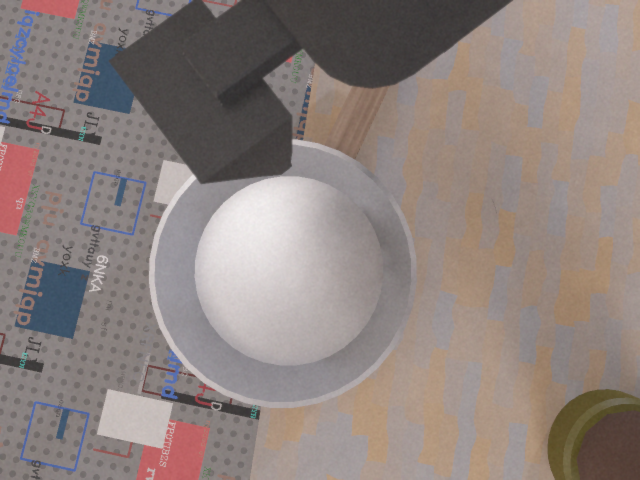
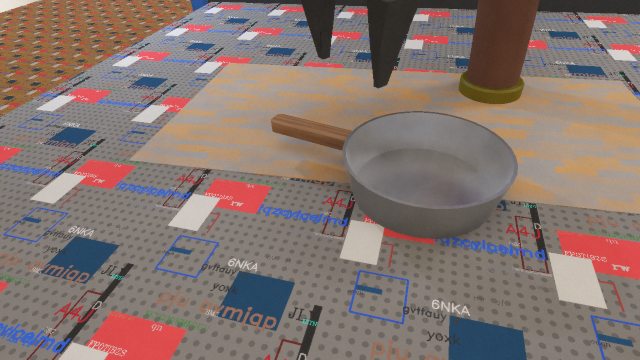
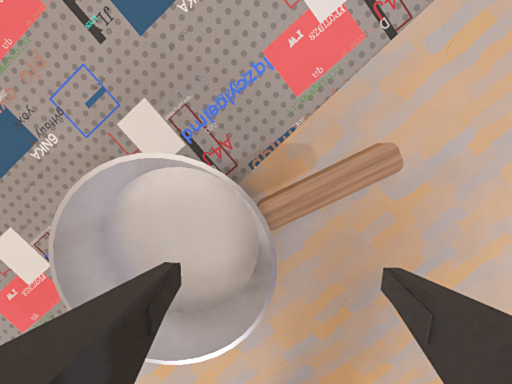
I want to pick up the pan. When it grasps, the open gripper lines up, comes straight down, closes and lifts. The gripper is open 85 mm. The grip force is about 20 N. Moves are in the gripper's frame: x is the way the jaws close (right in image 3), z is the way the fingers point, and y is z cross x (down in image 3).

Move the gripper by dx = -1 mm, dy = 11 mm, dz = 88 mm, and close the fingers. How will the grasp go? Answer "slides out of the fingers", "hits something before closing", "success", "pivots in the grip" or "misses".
pivots in the grip
